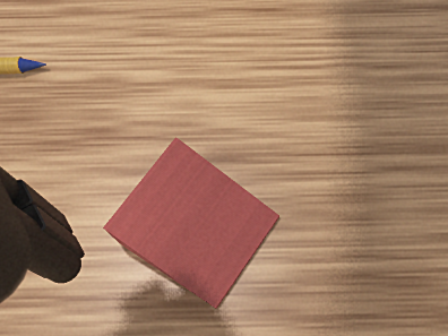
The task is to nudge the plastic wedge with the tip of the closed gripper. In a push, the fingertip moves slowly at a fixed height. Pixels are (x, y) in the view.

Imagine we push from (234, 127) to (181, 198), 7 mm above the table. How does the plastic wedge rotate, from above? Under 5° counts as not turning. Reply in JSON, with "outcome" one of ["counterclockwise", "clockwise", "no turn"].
{"outcome": "counterclockwise"}

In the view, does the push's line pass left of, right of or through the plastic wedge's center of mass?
Left of it

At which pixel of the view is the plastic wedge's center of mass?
(184, 216)
